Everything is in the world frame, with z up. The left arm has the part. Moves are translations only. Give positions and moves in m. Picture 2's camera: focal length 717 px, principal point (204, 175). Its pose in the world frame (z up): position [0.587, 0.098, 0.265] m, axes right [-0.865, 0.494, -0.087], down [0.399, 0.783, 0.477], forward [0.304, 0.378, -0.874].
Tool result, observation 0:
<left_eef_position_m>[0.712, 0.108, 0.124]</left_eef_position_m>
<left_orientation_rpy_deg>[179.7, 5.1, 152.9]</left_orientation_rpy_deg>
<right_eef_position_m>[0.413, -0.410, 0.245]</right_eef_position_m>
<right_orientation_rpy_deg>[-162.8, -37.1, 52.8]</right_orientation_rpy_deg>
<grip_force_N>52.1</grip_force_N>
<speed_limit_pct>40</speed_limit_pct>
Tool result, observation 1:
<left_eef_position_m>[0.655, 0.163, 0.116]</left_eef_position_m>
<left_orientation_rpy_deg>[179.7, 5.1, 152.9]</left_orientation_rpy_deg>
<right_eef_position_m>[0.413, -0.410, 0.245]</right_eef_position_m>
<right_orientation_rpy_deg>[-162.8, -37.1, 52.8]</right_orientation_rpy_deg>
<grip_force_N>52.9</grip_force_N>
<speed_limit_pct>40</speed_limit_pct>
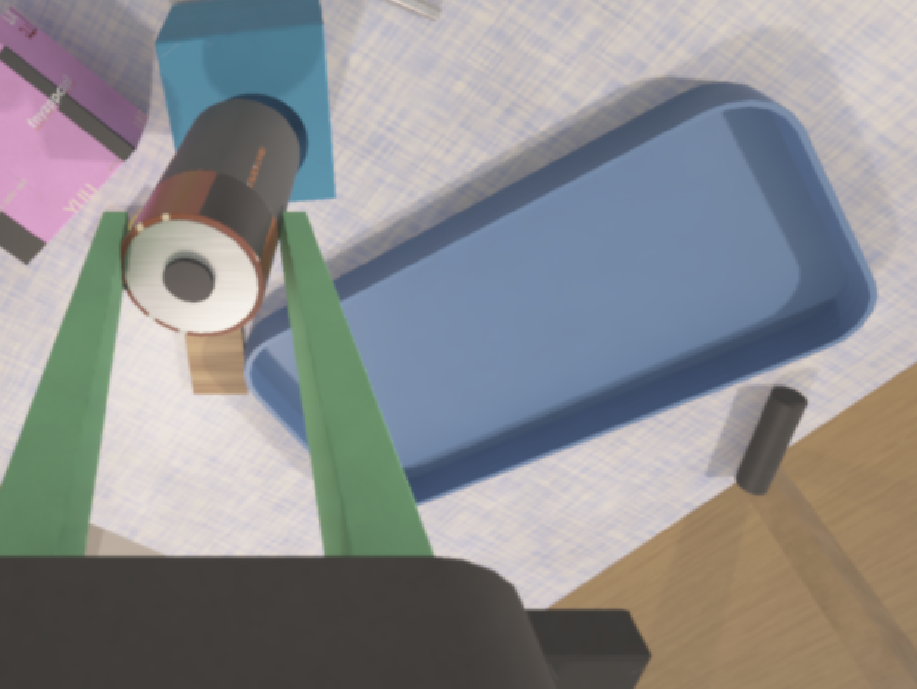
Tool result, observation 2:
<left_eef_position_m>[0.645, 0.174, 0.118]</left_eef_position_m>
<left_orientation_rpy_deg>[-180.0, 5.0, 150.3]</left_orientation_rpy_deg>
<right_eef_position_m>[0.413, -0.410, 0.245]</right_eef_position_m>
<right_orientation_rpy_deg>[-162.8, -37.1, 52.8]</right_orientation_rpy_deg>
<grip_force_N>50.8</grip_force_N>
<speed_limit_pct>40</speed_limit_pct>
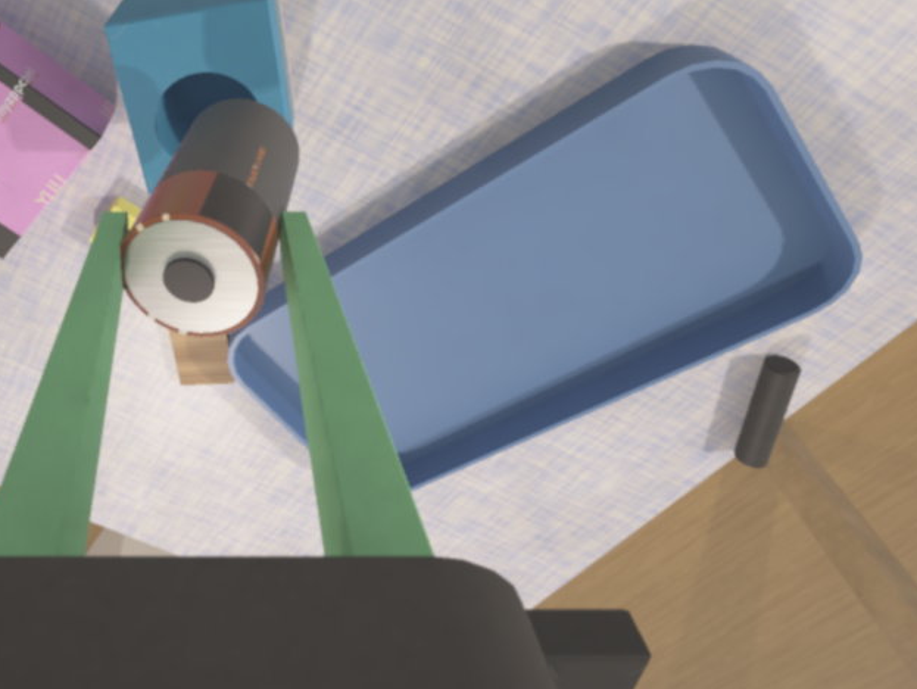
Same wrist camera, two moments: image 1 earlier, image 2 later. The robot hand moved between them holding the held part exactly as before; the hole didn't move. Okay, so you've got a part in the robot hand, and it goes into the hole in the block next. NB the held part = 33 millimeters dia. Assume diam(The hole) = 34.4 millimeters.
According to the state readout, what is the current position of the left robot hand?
[0.645, 0.174, 0.118]
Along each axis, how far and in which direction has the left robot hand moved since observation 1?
[-0.010, 0.011, 0.002]
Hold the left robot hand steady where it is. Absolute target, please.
[0.645, 0.174, 0.118]
